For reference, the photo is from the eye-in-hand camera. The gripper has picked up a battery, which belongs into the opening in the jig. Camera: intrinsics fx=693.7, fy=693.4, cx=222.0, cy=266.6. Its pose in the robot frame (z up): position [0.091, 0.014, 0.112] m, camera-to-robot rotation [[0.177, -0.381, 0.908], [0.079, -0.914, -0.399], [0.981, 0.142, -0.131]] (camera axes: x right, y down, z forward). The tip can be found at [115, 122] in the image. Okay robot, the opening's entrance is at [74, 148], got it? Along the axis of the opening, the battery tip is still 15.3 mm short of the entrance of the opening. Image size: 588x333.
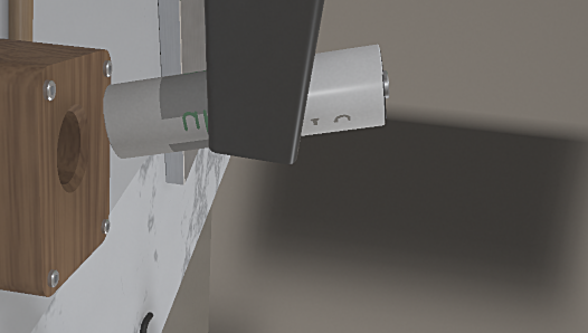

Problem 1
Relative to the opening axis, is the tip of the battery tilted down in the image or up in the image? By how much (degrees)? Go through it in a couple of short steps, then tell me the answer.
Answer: Tip at [115, 122]
50 mm back along its center line: [317, 94]
If it were straight, that would be at [316, 146]
The difference has a component of 51.5 px up in the image
At about 4.31 px/mm, that's 51.5 / 4.31 = 11.9 mm
Its tail end leans asin(11.9 / 50) = 14° that way, so its tip points down in the image
So: 14 degrees down
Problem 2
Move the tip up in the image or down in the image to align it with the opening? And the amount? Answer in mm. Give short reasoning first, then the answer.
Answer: Tip at [115, 122], opening at [74, 148]
Gap along the axis ≈ 15.3 mm
Pushed straight in, it lands at [57, 115]
Its miss has a component of 31.4 px up in the image
Scale that way ≈ 3.86 px/mm
Offset = 31.4 / 3.86 = 8.1 mm
So: 8.1 mm down
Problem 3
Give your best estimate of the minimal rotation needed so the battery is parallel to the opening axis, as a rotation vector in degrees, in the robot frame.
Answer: [14, -2, 0]
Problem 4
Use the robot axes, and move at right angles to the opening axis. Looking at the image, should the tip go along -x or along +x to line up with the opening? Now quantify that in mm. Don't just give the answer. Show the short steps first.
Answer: Move down in the image ≈ 8.1 mm, along [-0.25, -0.97, 0.00]
Move farther from the camera ≈ 13.5 mm, along [0.97, -0.25, 0.00]
x: 8.1 × -0.25 + 13.5 × 0.97 = 11.1 mm
So: 11.1 mm +x
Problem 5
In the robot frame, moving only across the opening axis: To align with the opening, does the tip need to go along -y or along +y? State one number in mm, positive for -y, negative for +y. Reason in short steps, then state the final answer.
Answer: Move down in the image ≈ 8.1 mm, along [-0.25, -0.97, 0.00]
Move farther from the camera ≈ 13.5 mm, along [0.97, -0.25, 0.00]
y: 8.1 × -0.97 + 13.5 × -0.25 = -11.2 mm
So: 11.2
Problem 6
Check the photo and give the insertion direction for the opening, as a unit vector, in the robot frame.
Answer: [0.00, 0.00, -1.00]
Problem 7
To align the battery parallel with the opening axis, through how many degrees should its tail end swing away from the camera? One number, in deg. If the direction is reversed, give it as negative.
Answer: 1
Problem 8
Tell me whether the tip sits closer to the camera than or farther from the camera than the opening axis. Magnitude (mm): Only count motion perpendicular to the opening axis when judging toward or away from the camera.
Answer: 13.5 mm closer
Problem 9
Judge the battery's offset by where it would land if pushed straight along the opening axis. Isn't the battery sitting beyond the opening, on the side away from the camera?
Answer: No
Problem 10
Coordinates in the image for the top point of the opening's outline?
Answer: [77, 111]
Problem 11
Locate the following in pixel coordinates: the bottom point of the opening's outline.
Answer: [71, 185]
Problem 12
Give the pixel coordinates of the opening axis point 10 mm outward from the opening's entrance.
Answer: [109, 153]
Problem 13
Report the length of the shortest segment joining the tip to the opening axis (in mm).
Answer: 15.8
